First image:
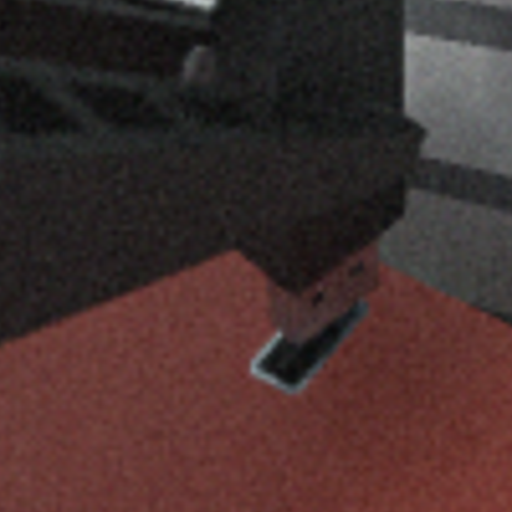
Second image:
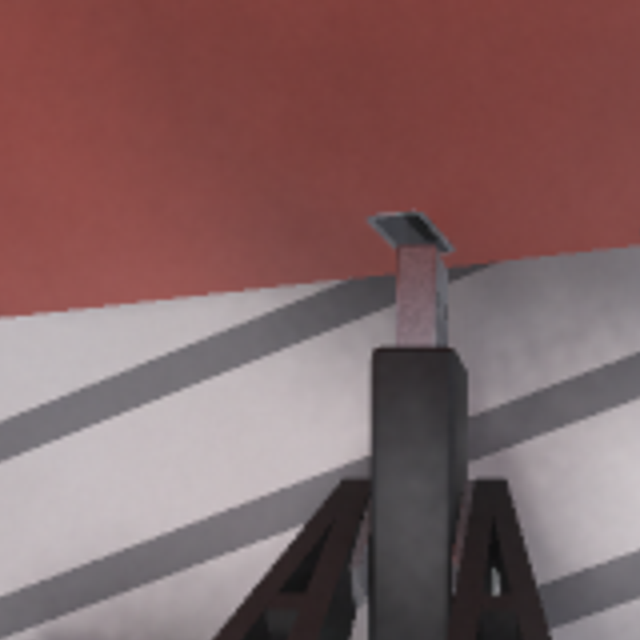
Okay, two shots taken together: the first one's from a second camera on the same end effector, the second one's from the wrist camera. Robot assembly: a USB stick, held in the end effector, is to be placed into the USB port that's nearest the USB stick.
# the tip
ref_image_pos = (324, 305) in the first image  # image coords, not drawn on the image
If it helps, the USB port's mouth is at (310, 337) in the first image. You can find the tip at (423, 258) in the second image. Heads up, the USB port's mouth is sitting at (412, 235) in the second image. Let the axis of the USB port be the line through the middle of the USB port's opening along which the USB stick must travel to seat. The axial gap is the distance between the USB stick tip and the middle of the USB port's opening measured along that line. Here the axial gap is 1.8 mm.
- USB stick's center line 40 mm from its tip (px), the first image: (310, 33)
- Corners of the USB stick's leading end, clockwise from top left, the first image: (269, 325), (351, 263), (380, 286), (297, 349)
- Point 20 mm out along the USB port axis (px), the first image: (285, 215)
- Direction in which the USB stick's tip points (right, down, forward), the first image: [0.00, 0.70, 0.72]
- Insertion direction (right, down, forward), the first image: [0.08, 0.69, 0.72]
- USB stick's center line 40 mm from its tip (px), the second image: (420, 598)
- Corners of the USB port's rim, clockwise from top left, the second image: (371, 218), (416, 212), (450, 250), (408, 255)
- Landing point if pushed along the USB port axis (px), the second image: (422, 244)
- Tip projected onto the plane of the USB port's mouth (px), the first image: (326, 315)

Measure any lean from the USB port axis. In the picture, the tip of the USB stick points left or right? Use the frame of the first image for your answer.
left

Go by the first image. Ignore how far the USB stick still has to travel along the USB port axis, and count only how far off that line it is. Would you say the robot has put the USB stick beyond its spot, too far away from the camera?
Yes

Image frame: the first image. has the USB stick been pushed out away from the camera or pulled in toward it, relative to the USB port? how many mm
pushed out away from the camera, 2.4 mm

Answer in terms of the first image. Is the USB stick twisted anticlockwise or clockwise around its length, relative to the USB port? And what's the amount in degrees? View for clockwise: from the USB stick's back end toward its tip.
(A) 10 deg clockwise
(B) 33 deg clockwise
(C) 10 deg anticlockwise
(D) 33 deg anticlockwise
A

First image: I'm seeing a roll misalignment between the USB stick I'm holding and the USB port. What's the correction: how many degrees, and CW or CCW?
10° CCW

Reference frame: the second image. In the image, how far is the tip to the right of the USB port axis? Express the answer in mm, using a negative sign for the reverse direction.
1.2

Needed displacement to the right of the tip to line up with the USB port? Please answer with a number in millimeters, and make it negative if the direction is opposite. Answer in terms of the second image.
-1.2
